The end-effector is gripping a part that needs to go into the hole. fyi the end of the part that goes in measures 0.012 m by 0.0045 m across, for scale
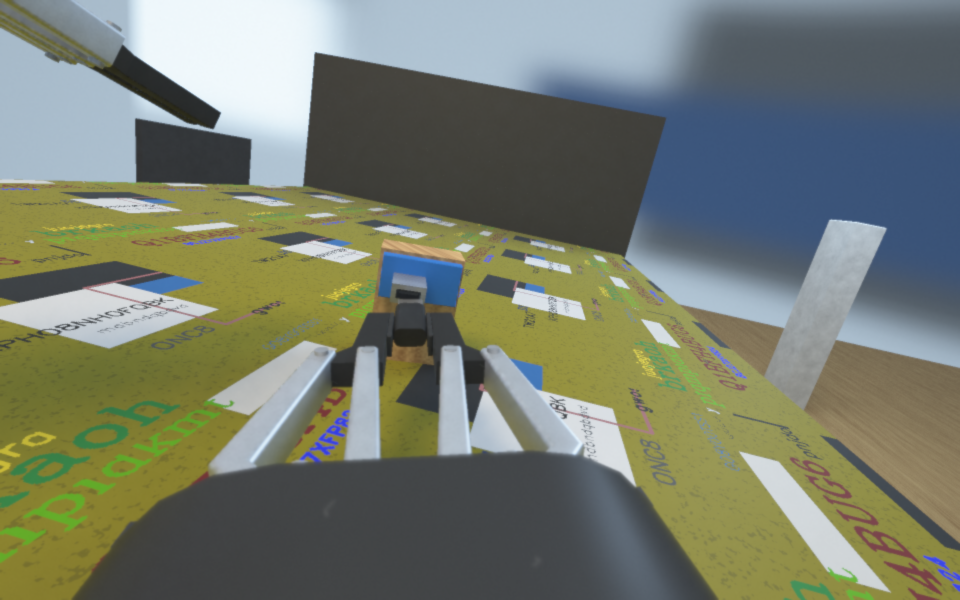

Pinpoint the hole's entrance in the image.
(408, 295)
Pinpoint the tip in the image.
(410, 303)
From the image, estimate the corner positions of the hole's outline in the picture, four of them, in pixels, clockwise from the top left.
(396, 288), (421, 292), (419, 301), (395, 298)
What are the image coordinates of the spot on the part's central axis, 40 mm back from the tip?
(410, 332)
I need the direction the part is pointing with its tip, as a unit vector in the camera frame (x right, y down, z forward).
[-0.15, -0.30, 0.94]
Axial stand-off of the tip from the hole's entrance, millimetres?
1.6 mm
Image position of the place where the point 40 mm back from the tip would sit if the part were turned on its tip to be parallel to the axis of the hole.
(410, 332)
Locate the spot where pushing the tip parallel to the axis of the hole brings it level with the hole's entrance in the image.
(410, 302)
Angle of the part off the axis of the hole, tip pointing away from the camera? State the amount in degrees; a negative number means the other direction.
0
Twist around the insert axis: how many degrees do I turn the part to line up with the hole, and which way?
8°, clockwise
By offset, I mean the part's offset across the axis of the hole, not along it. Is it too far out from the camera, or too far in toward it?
Too far out from the camera, 4.0 mm.
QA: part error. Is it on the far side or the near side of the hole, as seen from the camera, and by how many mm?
Far side, 4.0 mm
